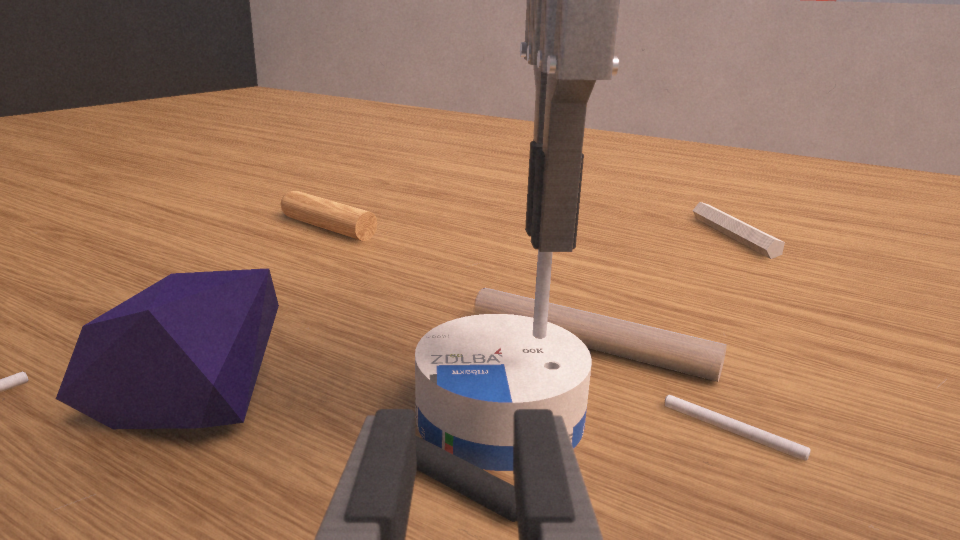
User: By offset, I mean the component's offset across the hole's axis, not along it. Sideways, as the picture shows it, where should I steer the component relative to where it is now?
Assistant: Further right
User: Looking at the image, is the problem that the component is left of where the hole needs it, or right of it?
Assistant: It's left of it.
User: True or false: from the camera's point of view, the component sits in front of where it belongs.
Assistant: True
